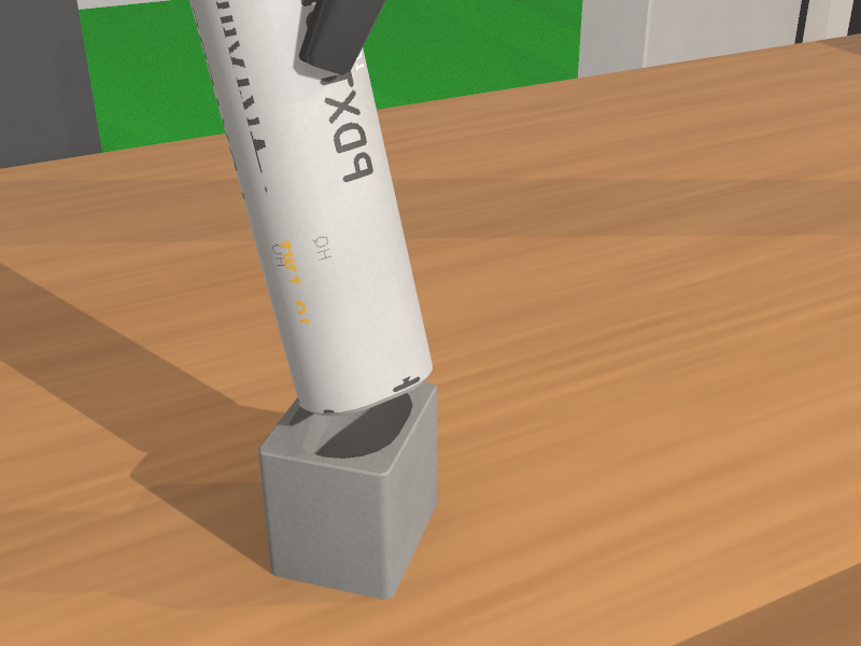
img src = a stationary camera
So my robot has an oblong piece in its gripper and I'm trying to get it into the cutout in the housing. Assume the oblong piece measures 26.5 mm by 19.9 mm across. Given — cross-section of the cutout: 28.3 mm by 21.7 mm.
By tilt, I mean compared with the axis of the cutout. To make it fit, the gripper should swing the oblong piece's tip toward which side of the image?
Left

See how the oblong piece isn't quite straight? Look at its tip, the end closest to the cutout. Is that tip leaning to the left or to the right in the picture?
Right

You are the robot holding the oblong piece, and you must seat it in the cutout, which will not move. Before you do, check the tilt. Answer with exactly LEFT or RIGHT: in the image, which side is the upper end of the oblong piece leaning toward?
LEFT

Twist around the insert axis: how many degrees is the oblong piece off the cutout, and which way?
43.1°, clockwise

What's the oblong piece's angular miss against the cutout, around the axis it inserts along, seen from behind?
43.1 degrees clockwise

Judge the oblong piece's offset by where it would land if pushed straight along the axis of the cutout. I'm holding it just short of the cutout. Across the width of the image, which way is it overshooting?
To the right.

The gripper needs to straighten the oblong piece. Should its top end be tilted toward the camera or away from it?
toward

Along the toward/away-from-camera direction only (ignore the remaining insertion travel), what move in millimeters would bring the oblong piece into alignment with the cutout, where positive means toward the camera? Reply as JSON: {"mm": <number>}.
{"mm": -2.6}

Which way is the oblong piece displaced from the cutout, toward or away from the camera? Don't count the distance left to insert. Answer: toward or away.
toward
